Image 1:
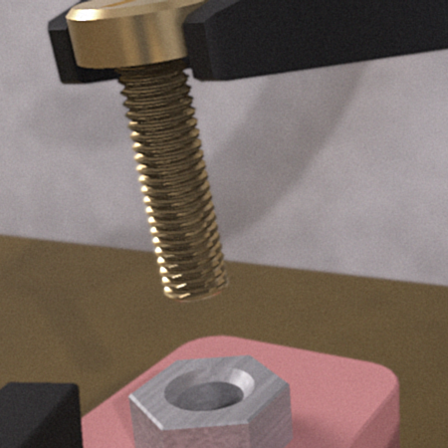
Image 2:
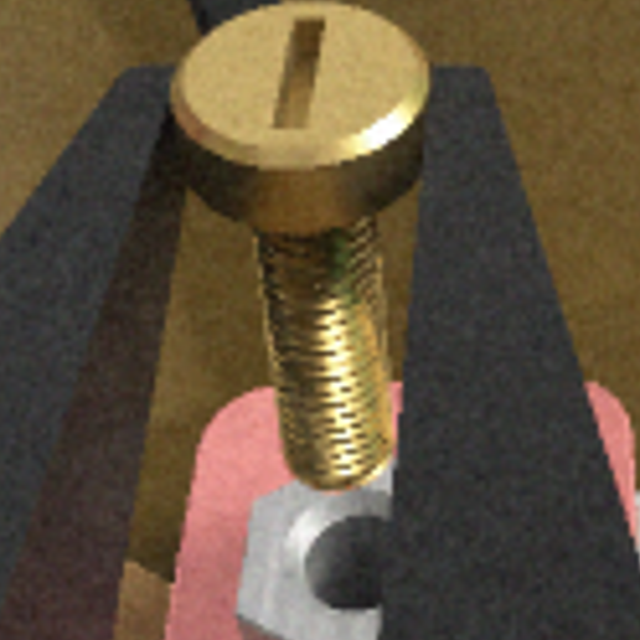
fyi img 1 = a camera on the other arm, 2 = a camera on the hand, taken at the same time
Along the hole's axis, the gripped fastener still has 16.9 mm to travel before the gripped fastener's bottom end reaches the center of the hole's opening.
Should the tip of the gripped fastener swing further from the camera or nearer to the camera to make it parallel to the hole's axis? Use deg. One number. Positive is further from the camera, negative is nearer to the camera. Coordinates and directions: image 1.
-1

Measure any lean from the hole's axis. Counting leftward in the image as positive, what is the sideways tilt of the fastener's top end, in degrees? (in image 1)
5°

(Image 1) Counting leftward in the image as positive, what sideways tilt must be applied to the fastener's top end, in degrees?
-5°

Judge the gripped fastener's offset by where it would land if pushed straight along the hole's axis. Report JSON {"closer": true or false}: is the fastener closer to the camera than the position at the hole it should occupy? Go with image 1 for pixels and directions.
{"closer": false}

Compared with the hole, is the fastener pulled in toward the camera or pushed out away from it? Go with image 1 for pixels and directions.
Pushed out
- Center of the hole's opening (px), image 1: [209, 388]
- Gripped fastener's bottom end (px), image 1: [197, 288]
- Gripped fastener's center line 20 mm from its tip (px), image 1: [171, 162]
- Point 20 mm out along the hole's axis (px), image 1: [198, 270]
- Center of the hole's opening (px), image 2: [356, 551]
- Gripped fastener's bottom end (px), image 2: [338, 449]
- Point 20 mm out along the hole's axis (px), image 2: [325, 425]
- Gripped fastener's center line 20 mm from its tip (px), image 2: [322, 291]
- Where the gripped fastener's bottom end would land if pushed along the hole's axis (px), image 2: [363, 555]
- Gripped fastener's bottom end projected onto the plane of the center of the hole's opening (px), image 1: [206, 386]

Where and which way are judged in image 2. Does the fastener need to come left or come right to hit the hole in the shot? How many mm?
Left, 0.6 mm
